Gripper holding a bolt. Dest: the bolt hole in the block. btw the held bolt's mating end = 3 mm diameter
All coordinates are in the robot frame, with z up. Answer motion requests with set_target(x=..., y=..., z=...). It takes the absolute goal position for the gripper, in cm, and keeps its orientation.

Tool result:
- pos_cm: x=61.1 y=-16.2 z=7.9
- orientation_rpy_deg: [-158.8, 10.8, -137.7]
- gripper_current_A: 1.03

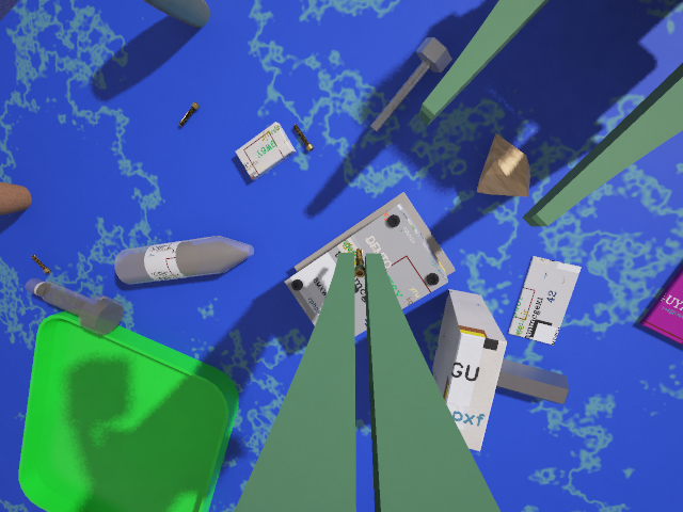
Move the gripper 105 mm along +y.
set_target(x=61.1, y=-5.7, z=7.9)

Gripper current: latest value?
1.03 A
